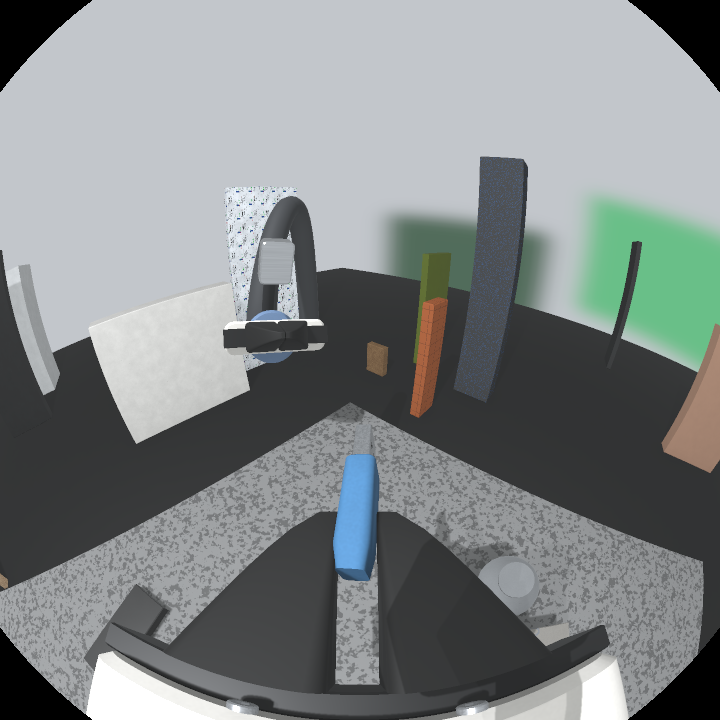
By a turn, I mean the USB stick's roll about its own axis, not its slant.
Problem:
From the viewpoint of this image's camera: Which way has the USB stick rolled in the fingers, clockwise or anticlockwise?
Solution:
Anticlockwise

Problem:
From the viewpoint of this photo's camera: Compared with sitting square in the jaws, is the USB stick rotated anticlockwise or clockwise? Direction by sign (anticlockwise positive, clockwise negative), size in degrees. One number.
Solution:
+8.9
